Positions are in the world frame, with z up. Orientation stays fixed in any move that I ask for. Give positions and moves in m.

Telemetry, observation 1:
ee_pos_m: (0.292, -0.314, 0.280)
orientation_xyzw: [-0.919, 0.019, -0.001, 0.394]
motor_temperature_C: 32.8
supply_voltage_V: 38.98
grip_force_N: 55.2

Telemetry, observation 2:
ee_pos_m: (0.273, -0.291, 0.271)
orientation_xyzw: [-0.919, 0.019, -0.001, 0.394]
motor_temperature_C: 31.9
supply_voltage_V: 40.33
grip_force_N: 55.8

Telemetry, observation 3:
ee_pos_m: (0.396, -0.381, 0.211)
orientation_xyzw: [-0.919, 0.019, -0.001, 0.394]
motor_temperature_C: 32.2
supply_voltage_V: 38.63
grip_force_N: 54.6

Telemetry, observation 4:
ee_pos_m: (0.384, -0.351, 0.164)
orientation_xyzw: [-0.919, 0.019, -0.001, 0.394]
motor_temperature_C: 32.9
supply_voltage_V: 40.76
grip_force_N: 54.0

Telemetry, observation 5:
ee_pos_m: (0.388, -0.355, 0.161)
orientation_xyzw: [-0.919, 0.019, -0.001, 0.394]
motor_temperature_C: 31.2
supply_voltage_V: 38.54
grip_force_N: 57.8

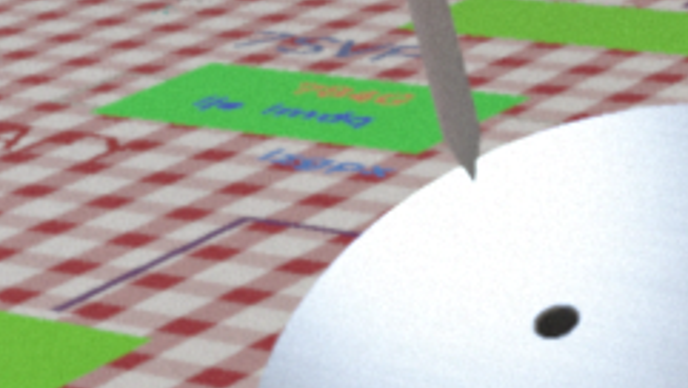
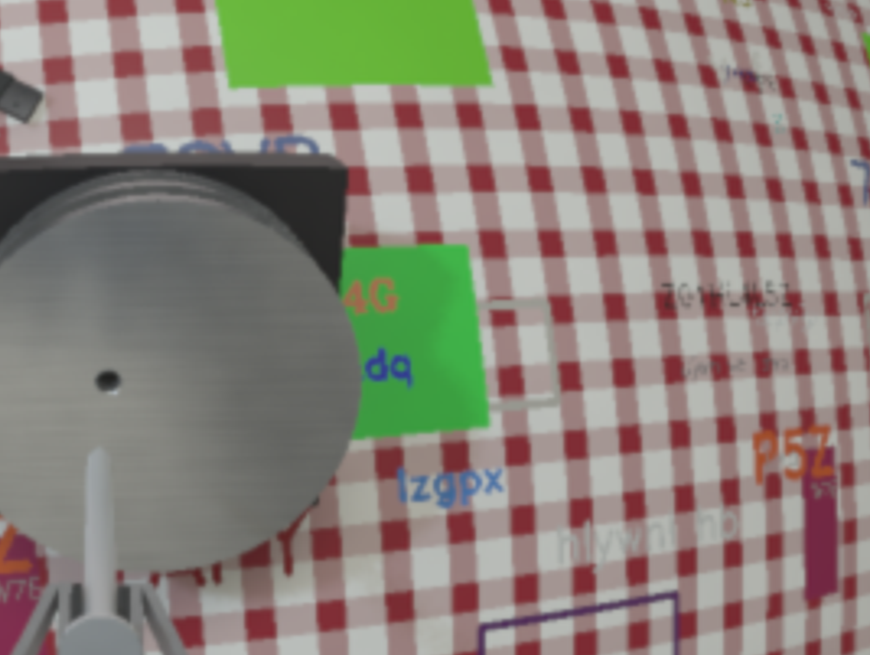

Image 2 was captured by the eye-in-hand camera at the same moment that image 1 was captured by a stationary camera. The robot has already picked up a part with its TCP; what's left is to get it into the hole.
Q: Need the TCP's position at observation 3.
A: (0.396, -0.381, 0.211)

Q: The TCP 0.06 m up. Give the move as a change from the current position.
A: (0.000, 0.000, 0.060)
